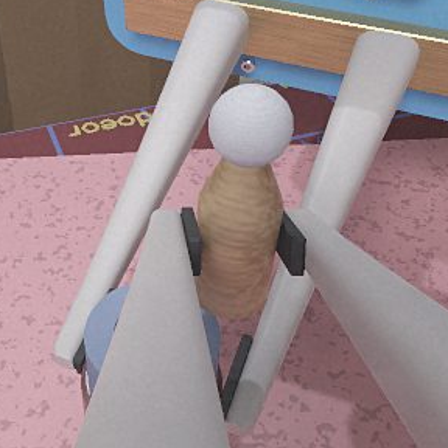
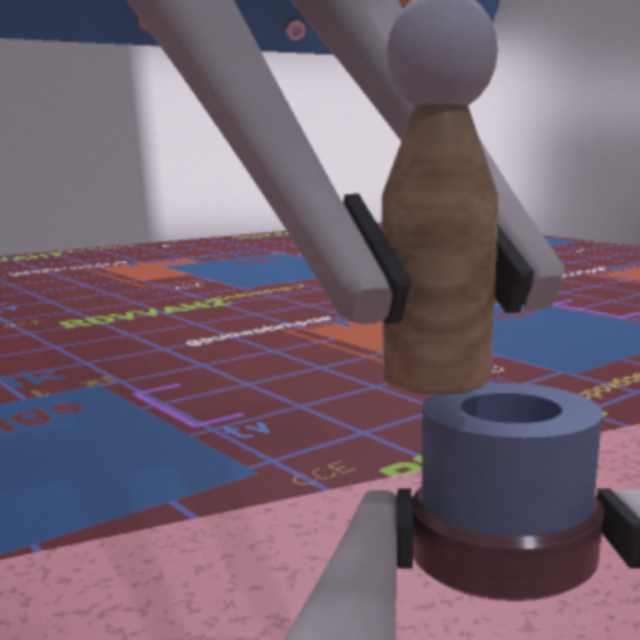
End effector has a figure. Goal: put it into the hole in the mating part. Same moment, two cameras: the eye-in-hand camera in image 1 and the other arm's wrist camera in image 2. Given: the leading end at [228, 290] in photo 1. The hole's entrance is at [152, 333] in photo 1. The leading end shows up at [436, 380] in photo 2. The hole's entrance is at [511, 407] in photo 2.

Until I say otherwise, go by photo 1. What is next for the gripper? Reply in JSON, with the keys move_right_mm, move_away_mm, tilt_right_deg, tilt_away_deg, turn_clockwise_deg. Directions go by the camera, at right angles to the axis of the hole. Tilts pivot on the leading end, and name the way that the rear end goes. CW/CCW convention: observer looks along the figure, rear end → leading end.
{"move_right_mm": -13.6, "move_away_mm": -6.2, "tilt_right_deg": 0, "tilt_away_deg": 0, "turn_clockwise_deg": 0}
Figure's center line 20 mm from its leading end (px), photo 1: [239, 213]
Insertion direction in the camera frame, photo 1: [0.01, 0.76, 0.65]
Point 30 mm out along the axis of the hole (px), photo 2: [522, 188]
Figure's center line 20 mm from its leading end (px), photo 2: [439, 219]
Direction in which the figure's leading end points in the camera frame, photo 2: [0.00, 0.94, 0.34]
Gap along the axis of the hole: 7 mm
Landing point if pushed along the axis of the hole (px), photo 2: [435, 429]
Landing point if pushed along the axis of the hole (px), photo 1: [225, 313]

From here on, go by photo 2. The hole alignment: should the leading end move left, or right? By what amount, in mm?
10 mm right
